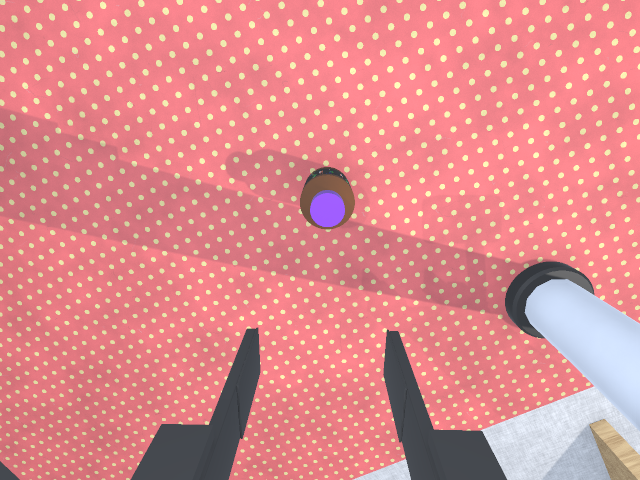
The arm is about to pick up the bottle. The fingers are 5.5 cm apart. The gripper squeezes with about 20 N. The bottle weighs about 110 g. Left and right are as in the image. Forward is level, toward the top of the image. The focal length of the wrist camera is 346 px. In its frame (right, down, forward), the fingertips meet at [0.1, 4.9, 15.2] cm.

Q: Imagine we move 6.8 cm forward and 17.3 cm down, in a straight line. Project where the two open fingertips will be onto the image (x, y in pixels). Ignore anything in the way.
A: [291, 158] and [356, 159]

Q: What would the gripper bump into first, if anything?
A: Nothing

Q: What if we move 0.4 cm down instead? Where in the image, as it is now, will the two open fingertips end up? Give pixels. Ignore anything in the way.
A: [261, 345] and [383, 347]

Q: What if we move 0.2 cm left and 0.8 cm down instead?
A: [257, 339] and [377, 341]

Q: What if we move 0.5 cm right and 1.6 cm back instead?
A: [273, 380] and [394, 382]

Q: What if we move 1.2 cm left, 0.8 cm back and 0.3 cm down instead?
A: [235, 360] and [356, 362]
